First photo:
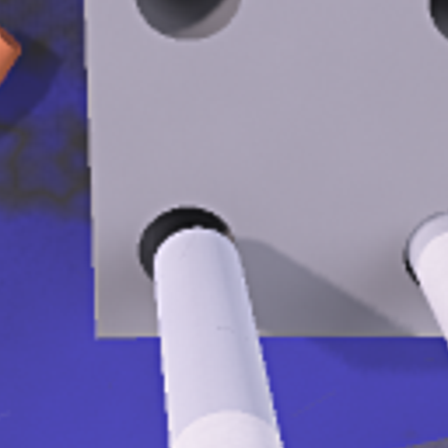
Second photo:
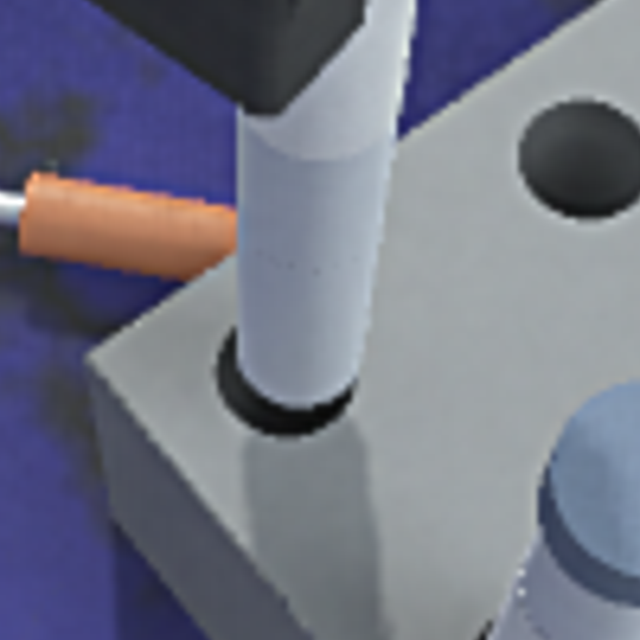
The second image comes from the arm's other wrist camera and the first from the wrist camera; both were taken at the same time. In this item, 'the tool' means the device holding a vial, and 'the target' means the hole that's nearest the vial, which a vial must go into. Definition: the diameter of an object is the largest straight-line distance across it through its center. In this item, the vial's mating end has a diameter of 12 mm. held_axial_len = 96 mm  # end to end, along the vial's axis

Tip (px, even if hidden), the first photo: (196, 263)
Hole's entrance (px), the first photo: (187, 250)
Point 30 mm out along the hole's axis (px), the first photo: (203, 355)
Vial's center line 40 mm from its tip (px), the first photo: (221, 420)
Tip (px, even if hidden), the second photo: (299, 351)
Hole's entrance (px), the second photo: (286, 371)
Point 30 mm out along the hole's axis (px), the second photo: (295, 228)
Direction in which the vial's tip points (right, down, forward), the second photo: [-0.02, 0.33, 0.94]
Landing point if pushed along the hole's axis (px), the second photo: (297, 374)
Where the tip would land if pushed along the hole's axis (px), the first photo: (193, 246)
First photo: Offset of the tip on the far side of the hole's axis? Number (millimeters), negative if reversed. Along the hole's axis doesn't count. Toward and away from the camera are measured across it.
0
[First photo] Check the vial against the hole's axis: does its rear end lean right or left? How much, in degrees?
0°
